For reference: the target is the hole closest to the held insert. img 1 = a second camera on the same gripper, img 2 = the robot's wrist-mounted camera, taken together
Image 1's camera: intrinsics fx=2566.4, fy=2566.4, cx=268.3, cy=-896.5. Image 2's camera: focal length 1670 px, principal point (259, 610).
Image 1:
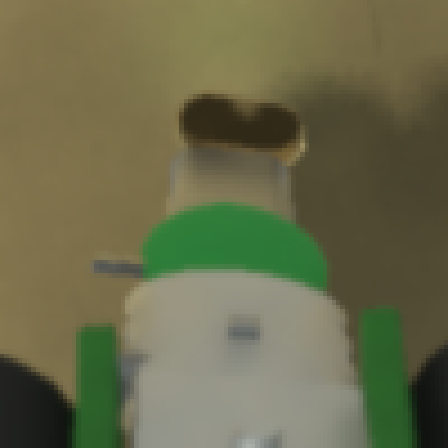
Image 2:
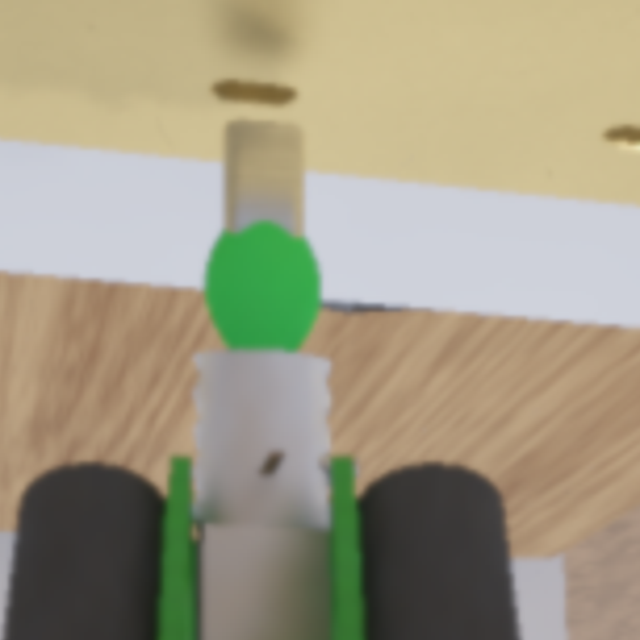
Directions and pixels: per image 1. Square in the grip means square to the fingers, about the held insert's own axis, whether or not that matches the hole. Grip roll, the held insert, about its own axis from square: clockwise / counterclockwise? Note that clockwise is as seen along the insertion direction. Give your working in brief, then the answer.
Across its tip, its midline runs from (170, 169) to (287, 180)
Square in the fingers, that would run from (170, 178) to (288, 171)
So it's rolled about 9° clockwise
=> clockwise
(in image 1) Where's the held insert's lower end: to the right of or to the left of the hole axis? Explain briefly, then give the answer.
Tip at (229, 174), hole at (240, 131)
Gap along the axis ≈ 3.3 mm
Pushed straight in, it lands at (228, 152)
Its miss has a component of 13.3 px left
Scale that way ≈ 19.97 px/mm
Offset = 13.3 / 19.97 = 0.7 mm
=> left
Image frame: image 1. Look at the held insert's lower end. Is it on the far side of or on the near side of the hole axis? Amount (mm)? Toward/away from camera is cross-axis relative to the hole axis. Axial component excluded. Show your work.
Image 1: tip at (229, 174), hole at (240, 131)
Image 2: tip at (263, 128), hole at (254, 93)
Let g be the gap along the axis, d the offset away from image 1's camera, and s the offset to the right in image 1
s ≈ -0.7 mm
In image 1 it looks 1.9 mm out along the axis: 0.31 g + 0.95 d + 0.01 s = 1.9
In image 2 it looks 2.4 mm out along the axis: 0.87 g - 0.49 d + 0.01 s = 2.4
Solving: g = 3.3 mm, d = 0.9 mm
=> far side, 0.9 mm
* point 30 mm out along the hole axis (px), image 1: (256, 387)
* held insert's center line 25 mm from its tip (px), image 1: (240, 392)
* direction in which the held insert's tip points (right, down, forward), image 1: [-0.03, 0.07, 1.00]
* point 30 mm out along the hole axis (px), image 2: (253, 496)
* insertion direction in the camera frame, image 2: [0.00, -0.98, 0.20]
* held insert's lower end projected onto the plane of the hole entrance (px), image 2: (263, 86)
